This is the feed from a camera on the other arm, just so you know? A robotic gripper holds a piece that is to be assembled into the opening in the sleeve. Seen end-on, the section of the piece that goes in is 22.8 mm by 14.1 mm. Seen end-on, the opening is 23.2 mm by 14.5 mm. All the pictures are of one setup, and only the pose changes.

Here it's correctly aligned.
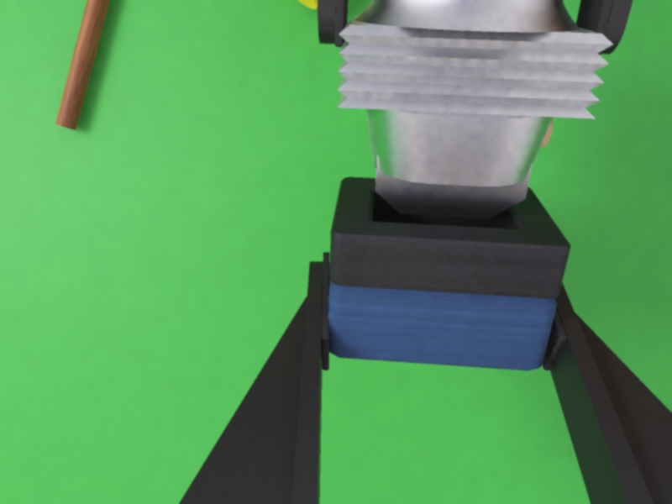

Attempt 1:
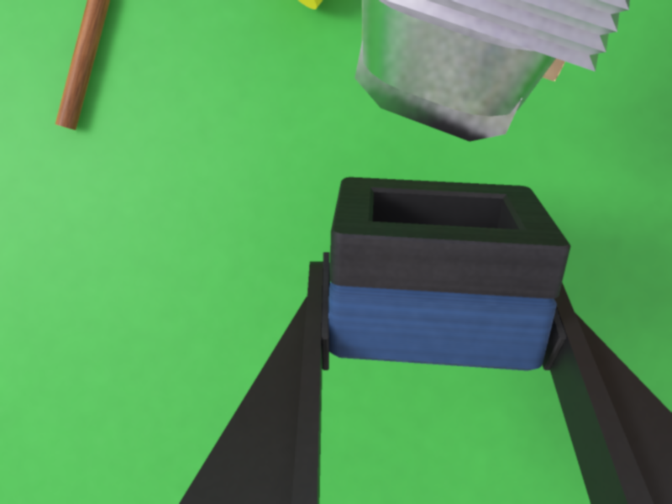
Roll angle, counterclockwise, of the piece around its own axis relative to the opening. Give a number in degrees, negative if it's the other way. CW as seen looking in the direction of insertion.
-17
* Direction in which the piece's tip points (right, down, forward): [-0.16, 0.68, 0.71]
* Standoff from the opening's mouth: 1.59 cm

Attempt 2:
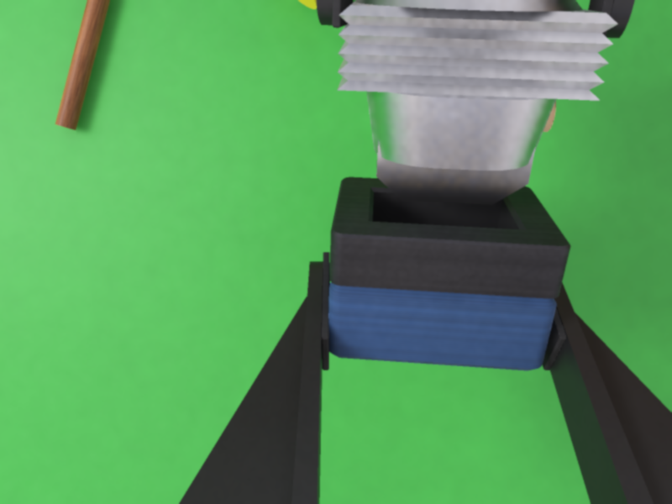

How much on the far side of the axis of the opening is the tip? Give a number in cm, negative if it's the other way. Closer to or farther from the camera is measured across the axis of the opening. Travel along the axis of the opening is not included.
-0.01

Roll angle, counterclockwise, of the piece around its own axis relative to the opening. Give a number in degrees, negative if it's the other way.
0
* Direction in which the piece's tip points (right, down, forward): [-0.02, 0.89, 0.45]
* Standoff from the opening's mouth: 0.25 cm

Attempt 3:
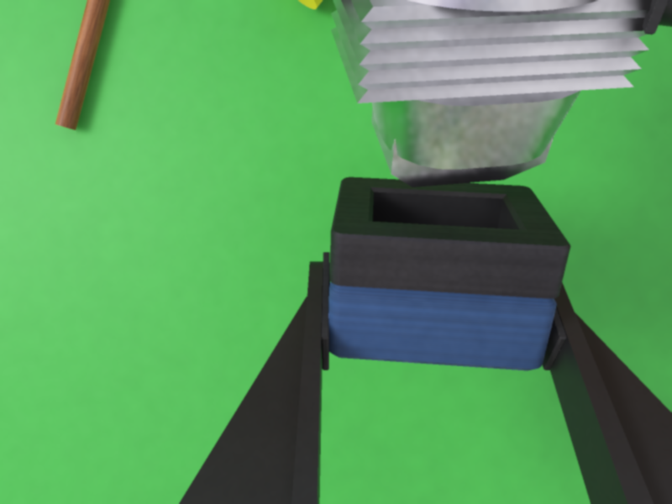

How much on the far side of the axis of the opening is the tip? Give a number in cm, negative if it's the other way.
-0.31

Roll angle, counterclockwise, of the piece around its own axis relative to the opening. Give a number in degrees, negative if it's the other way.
+13
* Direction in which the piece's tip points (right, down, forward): [-0.02, 0.73, 0.69]
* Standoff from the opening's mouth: 0.80 cm

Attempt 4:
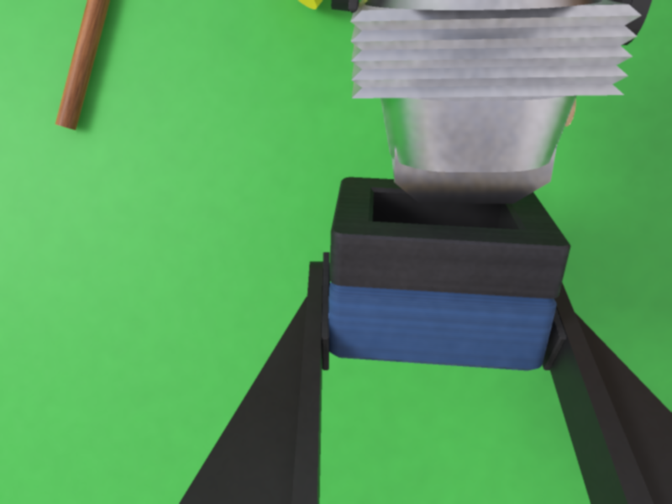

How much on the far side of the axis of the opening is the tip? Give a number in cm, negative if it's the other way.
-0.13

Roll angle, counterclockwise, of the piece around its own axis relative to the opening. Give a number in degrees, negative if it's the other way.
+1
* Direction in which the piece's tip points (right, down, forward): [0.03, 0.88, 0.48]
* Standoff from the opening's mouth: 0.33 cm

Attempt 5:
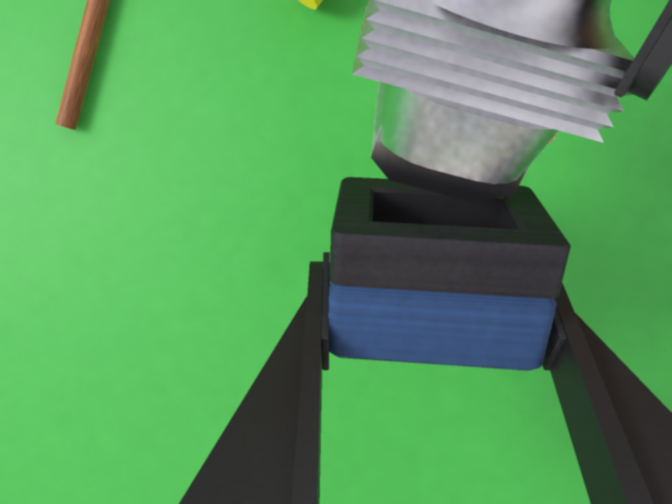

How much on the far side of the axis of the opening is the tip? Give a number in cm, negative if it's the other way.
+0.12

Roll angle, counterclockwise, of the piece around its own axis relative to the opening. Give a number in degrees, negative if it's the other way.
0
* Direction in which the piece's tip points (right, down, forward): [-0.23, 0.73, 0.64]
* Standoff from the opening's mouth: 0.47 cm

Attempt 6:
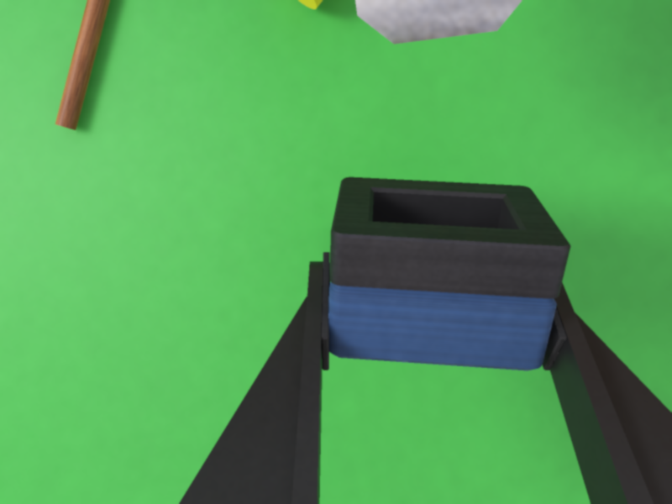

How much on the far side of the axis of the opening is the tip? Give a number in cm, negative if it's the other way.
+0.02

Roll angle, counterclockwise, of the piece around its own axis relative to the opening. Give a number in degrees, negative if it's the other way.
-11
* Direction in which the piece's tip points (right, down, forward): [0.15, 0.89, 0.43]
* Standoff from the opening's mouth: 2.71 cm

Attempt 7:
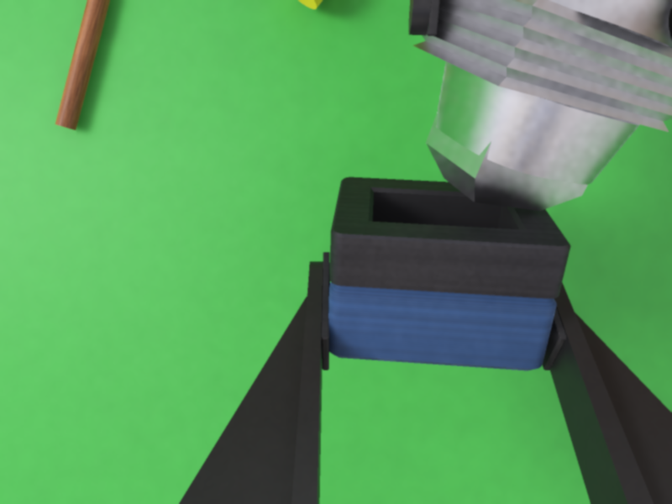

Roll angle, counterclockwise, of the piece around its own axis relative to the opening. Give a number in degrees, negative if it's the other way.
+28
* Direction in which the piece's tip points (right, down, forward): [-0.29, 0.85, 0.43]
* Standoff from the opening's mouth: 0.25 cm
